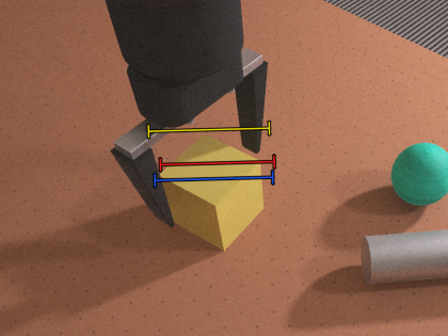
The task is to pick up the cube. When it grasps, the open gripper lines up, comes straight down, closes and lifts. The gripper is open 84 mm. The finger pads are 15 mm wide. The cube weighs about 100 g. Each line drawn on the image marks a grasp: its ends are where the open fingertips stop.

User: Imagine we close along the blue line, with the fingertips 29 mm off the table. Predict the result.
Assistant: It's held firmly, and lifts cleanly.
